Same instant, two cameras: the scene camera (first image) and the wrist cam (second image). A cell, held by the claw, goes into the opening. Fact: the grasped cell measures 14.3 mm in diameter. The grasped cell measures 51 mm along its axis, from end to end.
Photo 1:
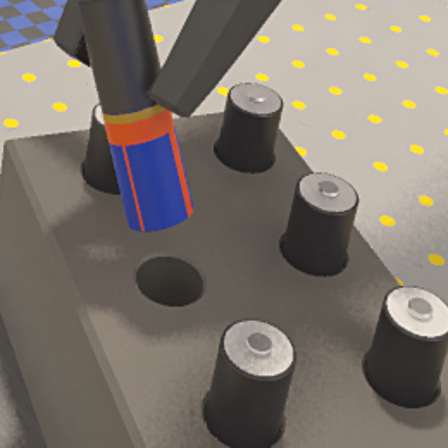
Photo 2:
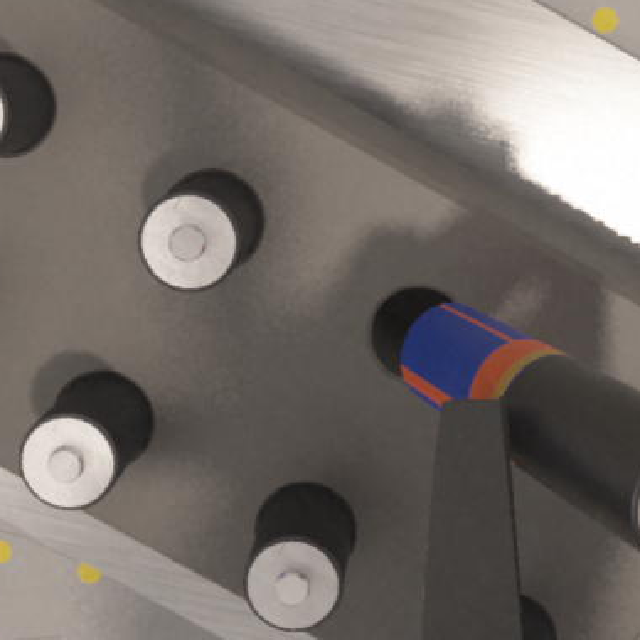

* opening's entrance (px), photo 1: (170, 278)
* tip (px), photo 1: (161, 217)
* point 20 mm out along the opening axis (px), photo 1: (184, 203)
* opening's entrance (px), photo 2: (418, 335)
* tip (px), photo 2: (445, 352)
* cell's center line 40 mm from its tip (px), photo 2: (627, 459)
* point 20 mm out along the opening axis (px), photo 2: (417, 377)
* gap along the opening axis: 15 mm
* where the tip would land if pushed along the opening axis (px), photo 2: (443, 323)
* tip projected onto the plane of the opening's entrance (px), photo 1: (151, 273)
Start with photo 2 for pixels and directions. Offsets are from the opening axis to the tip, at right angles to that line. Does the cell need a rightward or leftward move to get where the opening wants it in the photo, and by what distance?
Leftward, 4 mm
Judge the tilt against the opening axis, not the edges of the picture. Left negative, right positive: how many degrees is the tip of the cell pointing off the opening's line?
-28°
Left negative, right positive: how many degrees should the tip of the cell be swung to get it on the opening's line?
28°
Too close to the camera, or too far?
Too close.
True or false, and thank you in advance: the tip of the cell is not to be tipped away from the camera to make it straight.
False
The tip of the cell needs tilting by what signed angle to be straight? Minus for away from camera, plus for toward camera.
-2°
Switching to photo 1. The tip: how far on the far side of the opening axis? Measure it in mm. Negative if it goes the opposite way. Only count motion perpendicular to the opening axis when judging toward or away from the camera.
0
